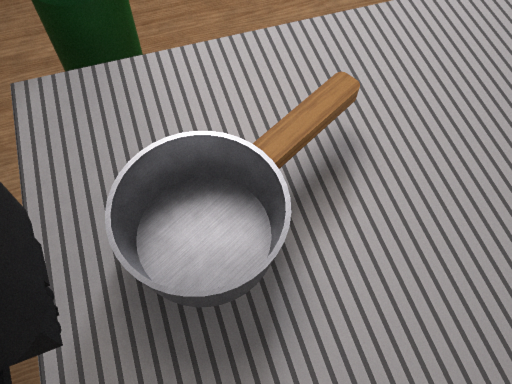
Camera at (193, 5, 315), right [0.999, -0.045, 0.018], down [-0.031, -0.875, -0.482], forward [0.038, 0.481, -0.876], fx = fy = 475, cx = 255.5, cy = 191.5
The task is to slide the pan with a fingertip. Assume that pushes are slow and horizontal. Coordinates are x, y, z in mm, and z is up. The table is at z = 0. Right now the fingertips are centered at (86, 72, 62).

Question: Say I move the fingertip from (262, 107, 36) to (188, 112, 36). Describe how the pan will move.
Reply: It slides, and turns clockwise by about 25° (seen from above).
